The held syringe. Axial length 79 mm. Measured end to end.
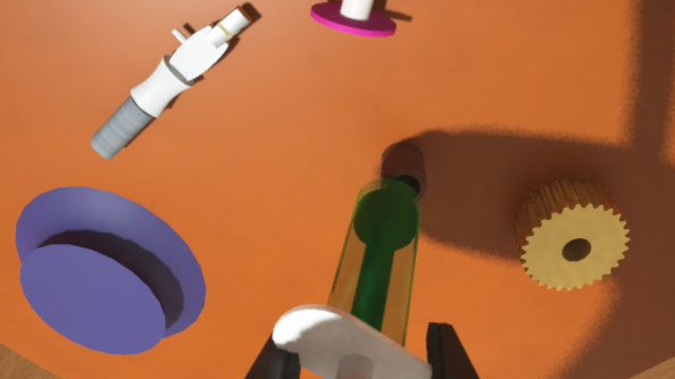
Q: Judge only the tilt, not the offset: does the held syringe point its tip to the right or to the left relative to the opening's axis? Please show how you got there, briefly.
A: Tip at [393, 183]
50 mm back along its center line: [367, 312]
If it were straight, that would be at [396, 313]
The difference has a component of 29.2 px to the left
At about 4.57 px/mm, that's 29.2 / 4.57 = 6.4 mm
Its rear end leans asin(6.4 / 50) = 7° that way, so its tip points to the right
=> Right
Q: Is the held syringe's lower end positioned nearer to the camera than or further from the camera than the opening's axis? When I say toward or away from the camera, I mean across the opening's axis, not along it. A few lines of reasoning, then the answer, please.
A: Tip at [393, 183], opening at [404, 188]
Gap along the axis ≈ 0.4 mm
Pushed straight in, it lands at [393, 182]
Its miss has a component of 6.2 px nearer to the camera
Scale that way ≈ 2.8 px/mm
Offset = 6.2 / 2.8 = 2.2 mm
=> Nearer
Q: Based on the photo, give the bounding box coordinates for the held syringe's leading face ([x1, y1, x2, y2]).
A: [385, 176, 400, 189]
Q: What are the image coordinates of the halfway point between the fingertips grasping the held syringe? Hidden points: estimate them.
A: [365, 327]
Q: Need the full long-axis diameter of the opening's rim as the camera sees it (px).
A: 32
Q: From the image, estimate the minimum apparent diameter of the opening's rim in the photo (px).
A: 26
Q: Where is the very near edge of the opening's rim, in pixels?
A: [403, 174]
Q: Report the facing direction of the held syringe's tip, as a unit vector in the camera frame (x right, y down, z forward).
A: [0.17, -0.72, 0.67]
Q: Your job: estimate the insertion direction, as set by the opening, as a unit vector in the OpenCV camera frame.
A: [0.04, -0.73, 0.69]
